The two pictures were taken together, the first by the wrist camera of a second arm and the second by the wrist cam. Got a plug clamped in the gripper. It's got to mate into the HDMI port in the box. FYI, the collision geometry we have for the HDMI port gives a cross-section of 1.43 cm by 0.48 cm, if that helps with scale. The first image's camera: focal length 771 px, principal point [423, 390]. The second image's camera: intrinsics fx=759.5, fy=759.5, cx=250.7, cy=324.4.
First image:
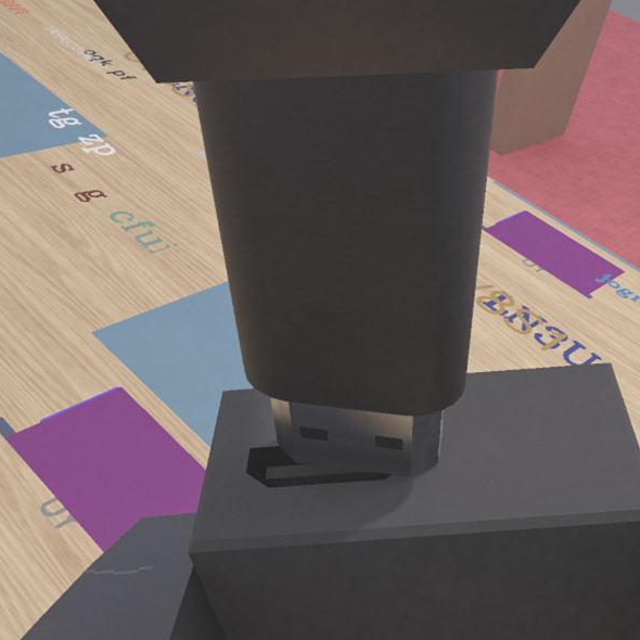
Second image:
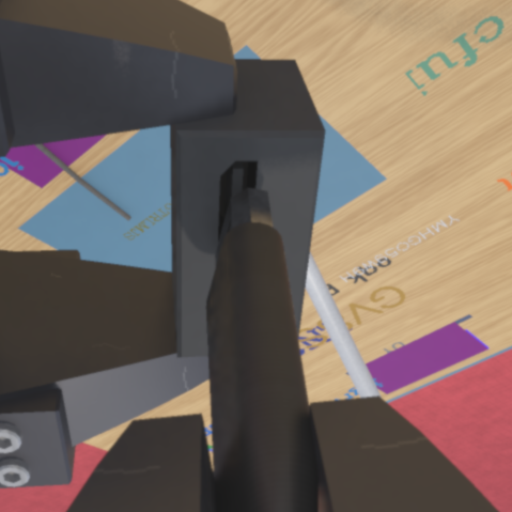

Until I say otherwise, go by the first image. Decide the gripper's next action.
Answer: Swing the plug's rear end 4.8° left and 3.0° farther from the camera, pivoting on its leading end. Roll it 10.0° counterclockwise, as seen from its rear end. Move the plug 2.7 mm left. Then slide it straight in.
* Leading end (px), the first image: [358, 451]
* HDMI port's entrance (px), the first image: [328, 462]
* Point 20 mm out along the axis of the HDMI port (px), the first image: [287, 270]
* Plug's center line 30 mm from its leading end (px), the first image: [345, 121]
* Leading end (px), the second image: [238, 229]
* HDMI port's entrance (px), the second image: [236, 209]
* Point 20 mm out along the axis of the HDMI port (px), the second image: [254, 300]
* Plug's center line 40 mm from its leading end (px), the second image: [263, 480]
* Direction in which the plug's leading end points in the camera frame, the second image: [-0.07, -0.71, 0.70]
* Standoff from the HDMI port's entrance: 0.8 mm
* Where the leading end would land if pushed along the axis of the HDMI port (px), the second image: [237, 226]
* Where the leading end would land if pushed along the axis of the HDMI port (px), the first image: [359, 457]
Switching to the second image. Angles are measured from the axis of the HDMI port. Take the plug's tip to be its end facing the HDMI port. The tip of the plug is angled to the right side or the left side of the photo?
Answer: It is angled to the right side.
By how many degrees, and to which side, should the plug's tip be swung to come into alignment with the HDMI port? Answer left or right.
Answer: 3.2 degrees, left
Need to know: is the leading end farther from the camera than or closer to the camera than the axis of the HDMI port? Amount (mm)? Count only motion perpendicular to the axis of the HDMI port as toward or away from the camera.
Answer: Farther, 2.7 mm
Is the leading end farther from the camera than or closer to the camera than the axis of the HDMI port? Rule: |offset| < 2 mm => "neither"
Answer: Farther
